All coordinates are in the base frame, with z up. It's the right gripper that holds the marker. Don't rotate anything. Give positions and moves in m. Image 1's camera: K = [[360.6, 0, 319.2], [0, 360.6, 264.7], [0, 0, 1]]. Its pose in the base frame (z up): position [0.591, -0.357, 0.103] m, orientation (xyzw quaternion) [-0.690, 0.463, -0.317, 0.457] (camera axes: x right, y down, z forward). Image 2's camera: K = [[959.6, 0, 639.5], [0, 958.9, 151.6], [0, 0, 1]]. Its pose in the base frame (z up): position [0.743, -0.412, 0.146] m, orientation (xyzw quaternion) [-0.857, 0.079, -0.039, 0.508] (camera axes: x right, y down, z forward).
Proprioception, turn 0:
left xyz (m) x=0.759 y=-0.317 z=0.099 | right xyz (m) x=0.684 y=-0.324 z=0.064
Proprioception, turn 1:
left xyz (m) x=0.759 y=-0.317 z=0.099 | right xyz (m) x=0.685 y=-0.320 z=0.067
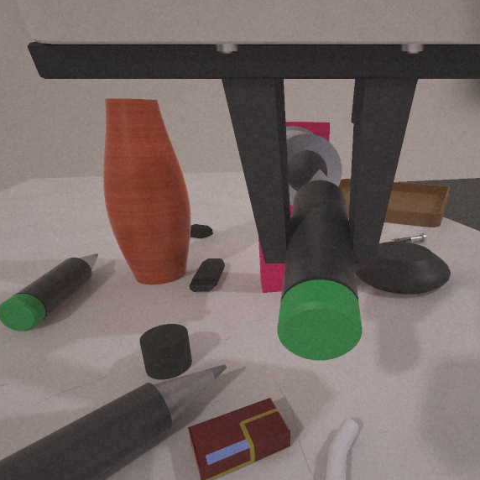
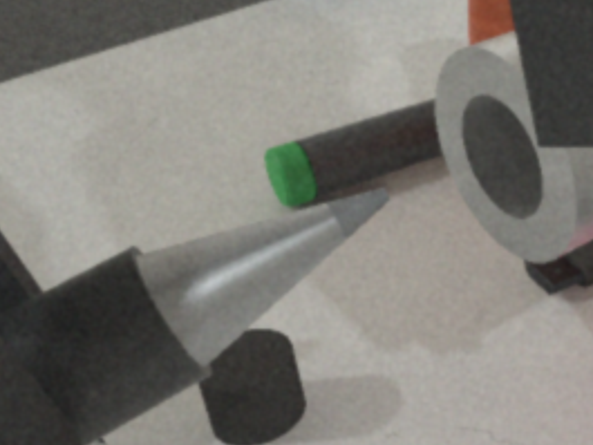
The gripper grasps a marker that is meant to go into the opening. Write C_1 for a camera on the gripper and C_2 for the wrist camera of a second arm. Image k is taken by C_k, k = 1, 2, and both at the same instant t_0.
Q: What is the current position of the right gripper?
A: x=0.685 y=-0.320 z=0.067

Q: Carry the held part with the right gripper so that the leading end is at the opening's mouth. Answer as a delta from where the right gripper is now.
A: x=0.015 y=0.012 z=-0.003

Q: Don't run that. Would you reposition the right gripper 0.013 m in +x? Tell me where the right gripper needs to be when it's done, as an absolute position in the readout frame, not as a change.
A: x=0.698 y=-0.320 z=0.067

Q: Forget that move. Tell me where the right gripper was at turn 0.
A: x=0.684 y=-0.324 z=0.064
